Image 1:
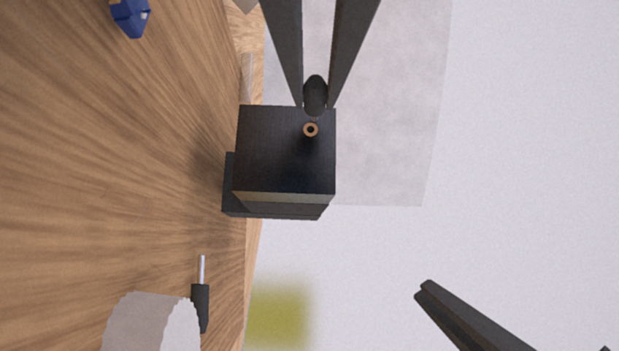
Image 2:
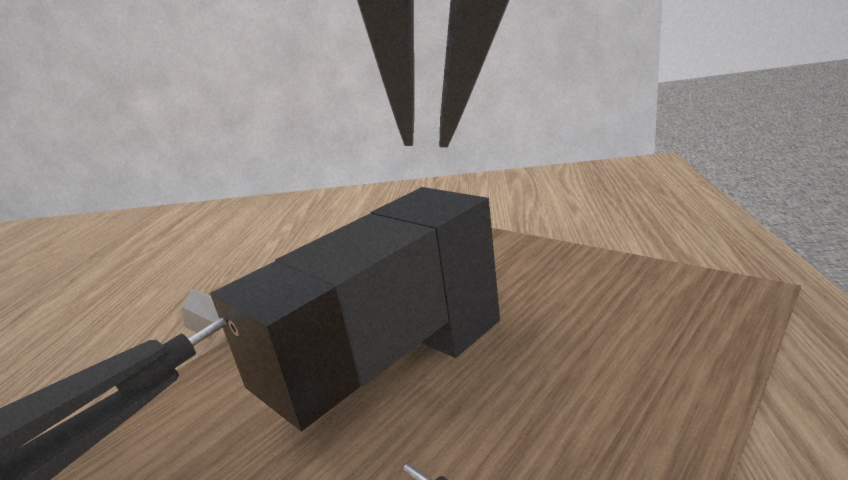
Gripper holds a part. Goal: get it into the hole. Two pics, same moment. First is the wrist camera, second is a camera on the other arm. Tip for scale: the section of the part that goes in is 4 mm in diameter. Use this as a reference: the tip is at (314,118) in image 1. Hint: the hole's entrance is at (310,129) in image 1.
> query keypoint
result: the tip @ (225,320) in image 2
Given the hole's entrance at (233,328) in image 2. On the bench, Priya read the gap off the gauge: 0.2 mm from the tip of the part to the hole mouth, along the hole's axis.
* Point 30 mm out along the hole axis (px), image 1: (314,106)
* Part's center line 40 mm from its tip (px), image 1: (315,88)
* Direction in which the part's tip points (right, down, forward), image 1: [0.00, 0.16, 0.99]
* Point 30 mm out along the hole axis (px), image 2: (165,365)
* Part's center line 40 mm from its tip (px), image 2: (137,376)
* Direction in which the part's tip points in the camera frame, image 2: [0.63, -0.46, 0.63]
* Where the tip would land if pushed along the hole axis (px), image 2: (225,320)
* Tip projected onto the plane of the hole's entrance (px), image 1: (314,118)
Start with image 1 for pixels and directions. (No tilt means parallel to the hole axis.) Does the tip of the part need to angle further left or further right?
Further left
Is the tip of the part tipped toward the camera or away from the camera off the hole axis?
Away
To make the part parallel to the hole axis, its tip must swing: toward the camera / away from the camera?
Toward
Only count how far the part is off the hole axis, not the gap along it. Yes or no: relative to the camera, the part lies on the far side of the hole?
Yes
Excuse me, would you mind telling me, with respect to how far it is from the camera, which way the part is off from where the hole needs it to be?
Too far from the camera
